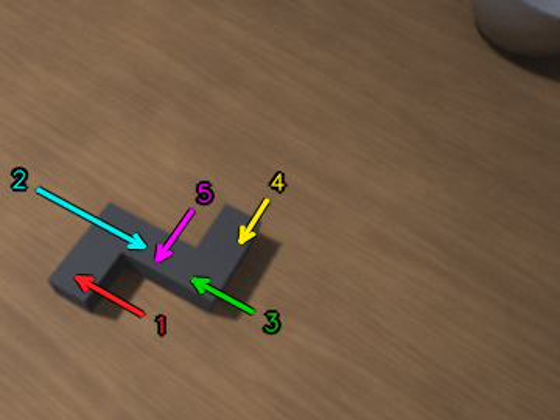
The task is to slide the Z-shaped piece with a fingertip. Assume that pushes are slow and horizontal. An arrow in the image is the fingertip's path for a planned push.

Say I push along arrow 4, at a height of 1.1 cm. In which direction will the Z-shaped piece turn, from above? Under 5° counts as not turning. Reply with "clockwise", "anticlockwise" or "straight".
clockwise
